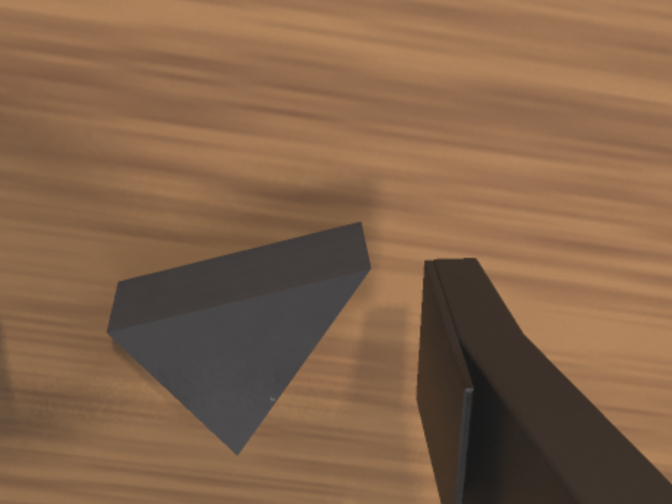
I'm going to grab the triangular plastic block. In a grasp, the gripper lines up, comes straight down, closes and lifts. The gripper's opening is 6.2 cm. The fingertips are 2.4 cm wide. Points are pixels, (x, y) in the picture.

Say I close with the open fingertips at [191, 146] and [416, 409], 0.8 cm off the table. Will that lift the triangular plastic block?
Yes
